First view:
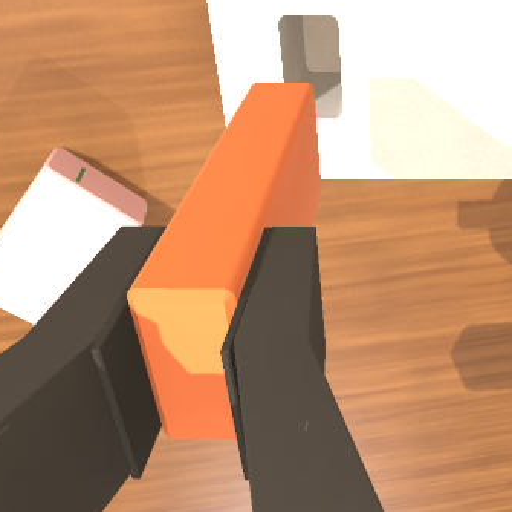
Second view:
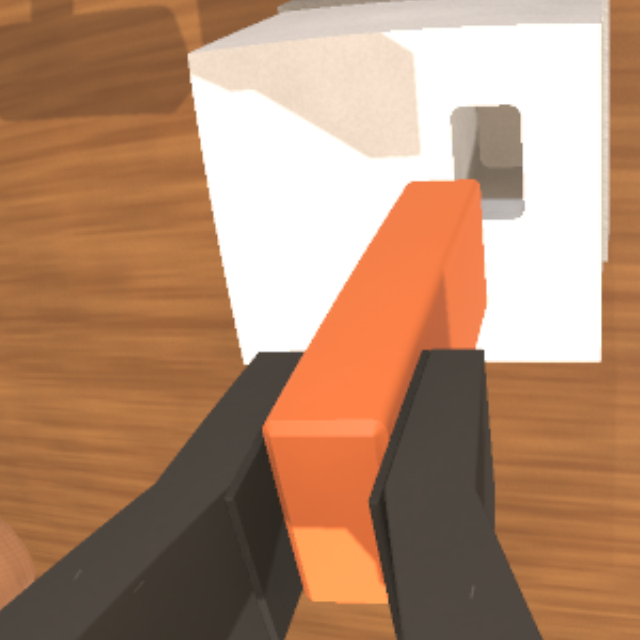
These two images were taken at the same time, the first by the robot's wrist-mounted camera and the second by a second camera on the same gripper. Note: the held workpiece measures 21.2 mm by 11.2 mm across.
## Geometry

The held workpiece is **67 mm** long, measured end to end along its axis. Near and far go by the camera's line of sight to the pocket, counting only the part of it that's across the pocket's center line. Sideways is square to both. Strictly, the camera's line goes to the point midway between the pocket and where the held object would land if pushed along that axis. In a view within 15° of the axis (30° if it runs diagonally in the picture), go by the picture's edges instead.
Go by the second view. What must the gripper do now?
It's lined up and straight, so guide it straight in.
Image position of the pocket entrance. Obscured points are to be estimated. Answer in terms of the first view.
(311, 68)
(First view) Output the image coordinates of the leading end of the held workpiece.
(288, 139)
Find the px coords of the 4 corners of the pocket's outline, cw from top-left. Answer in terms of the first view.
(276, 14), (338, 14), (343, 118), (287, 118)
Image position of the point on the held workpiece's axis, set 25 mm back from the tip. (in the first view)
(264, 201)
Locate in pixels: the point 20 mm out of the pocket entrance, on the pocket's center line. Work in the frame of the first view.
(300, 97)
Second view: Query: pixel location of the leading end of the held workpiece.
(448, 244)
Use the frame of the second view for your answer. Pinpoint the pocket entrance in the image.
(487, 163)
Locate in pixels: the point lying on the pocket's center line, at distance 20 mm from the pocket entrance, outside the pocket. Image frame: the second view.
(474, 195)
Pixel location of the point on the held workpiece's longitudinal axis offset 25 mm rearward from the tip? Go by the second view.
(418, 316)
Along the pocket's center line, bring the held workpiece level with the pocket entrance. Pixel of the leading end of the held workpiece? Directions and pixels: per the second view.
(483, 163)
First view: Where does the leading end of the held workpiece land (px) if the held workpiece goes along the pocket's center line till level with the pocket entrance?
(315, 68)
